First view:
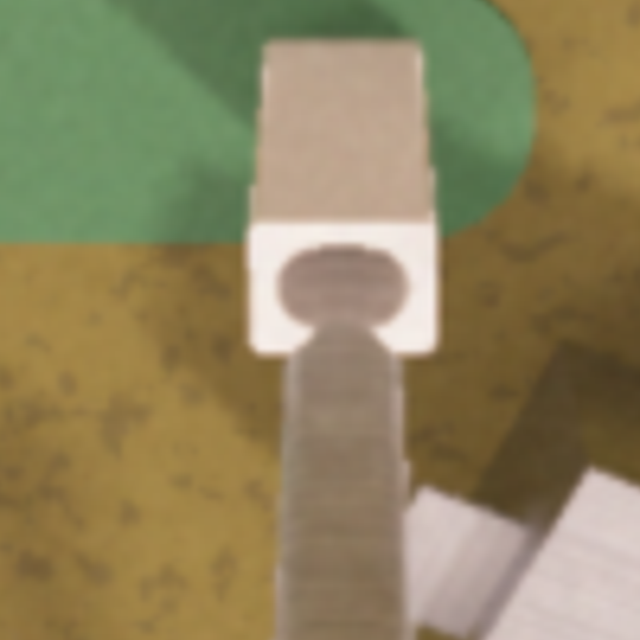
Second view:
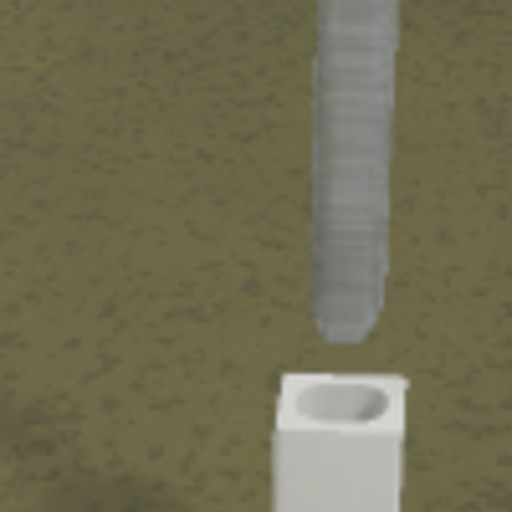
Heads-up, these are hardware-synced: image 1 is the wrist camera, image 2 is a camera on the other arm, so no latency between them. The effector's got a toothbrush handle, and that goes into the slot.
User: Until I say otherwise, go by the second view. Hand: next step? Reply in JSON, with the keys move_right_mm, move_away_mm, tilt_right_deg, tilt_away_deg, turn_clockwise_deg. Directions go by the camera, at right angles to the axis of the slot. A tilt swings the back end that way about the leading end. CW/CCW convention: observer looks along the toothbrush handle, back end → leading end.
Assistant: {"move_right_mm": 0.0, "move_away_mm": 0.0, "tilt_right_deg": 0, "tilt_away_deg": 0, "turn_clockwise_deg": 0}
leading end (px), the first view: [343, 342]
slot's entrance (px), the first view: [343, 288]
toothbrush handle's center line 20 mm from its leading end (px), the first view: [343, 488]
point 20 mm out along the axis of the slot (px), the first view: [343, 422]
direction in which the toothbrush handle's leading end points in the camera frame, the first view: [0.01, -0.39, 0.92]
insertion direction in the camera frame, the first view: [0.01, -0.39, 0.92]
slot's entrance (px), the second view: [342, 402]
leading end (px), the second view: [344, 334]
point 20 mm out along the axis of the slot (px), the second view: [348, 240]
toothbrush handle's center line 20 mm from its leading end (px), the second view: [351, 168]
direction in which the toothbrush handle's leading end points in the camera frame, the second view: [-0.07, 0.95, 0.31]
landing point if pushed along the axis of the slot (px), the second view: [342, 402]
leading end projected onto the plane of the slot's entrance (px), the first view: [343, 288]
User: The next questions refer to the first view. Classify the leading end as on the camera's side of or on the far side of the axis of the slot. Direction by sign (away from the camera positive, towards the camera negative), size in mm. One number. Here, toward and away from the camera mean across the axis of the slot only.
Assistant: 0.0
